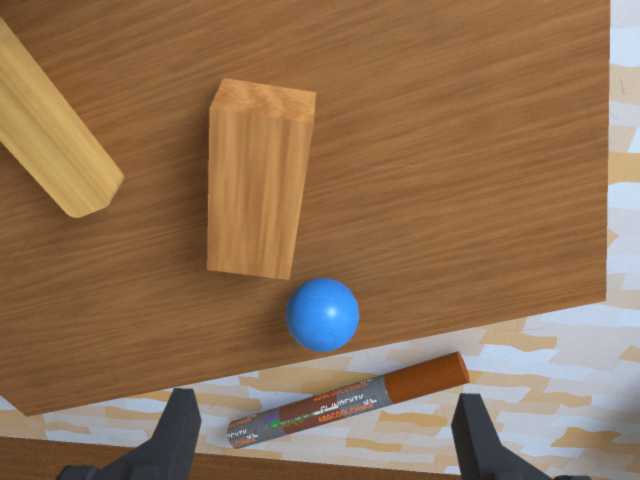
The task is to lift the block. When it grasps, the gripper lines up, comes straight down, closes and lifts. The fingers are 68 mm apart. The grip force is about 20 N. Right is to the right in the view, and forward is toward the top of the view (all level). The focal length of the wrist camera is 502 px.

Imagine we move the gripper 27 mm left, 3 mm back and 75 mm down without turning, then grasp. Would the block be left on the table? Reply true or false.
false

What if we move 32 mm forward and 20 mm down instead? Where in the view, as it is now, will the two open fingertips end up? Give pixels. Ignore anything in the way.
[195, 263] and [460, 267]

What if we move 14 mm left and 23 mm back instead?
[162, 450] and [393, 454]

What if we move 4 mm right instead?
[213, 405] and [470, 410]

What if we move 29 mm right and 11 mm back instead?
[306, 429] and [553, 434]

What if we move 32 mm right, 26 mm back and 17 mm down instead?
[319, 409] and [530, 413]
